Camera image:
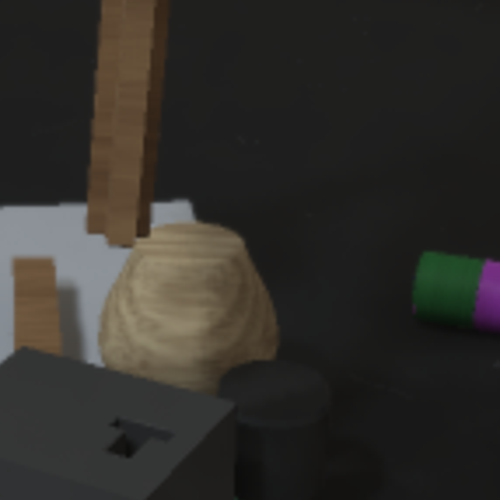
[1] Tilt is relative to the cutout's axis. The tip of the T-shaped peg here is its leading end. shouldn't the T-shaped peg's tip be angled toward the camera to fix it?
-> no
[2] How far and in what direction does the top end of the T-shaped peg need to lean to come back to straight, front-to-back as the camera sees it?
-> 10° toward the camera
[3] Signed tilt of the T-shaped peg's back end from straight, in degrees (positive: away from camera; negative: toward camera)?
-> +10°
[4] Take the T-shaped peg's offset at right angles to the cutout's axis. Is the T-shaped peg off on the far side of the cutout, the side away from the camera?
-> Yes
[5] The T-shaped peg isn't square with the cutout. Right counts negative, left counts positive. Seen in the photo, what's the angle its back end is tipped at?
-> -4°
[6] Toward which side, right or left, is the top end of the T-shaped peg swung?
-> right
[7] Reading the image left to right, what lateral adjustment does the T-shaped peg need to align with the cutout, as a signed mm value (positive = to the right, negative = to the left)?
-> +2.7 mm
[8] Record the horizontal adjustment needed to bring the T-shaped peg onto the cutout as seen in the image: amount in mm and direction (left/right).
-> 2.7 mm right
